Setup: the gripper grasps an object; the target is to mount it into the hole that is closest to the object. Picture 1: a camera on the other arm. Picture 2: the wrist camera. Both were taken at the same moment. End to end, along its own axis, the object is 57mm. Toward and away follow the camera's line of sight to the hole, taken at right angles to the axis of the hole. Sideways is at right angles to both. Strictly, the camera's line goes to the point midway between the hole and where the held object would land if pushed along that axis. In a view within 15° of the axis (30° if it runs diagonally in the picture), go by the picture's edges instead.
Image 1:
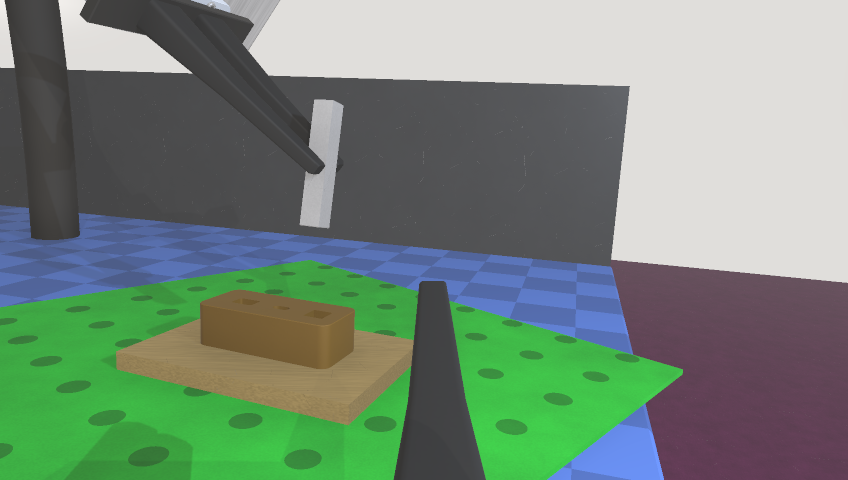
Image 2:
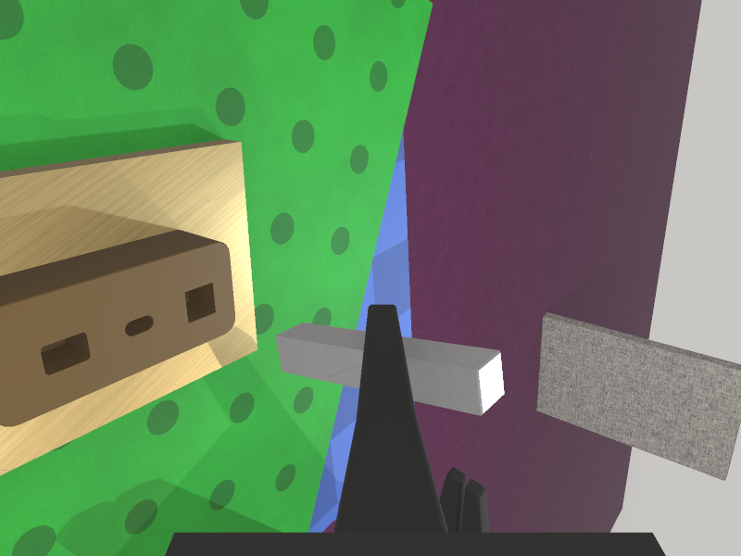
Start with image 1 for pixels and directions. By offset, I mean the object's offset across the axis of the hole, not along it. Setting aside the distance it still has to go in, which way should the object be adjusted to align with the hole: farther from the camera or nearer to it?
Nearer
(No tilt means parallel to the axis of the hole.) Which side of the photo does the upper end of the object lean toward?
The right.
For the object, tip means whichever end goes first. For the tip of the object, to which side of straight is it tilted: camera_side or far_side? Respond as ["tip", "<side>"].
["tip", "camera_side"]
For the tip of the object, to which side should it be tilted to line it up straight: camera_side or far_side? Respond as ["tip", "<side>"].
["tip", "far_side"]
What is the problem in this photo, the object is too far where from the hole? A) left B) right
A
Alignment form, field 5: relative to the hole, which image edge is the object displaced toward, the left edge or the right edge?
Left edge
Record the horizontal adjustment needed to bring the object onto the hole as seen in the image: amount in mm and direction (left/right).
2.3 mm right
